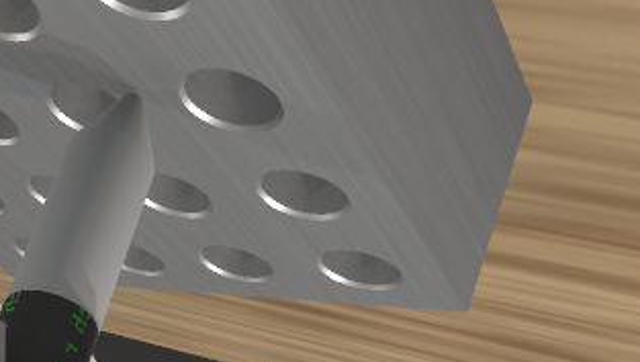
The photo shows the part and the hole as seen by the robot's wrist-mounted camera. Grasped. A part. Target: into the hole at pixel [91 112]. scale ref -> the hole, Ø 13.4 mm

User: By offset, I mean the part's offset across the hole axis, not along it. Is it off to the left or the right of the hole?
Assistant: right
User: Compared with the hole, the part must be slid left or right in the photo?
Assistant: Left
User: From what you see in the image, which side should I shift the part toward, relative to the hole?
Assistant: The left
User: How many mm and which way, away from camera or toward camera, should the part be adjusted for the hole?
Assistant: 11 mm away from the camera.
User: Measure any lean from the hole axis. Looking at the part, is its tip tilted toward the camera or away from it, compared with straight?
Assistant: away
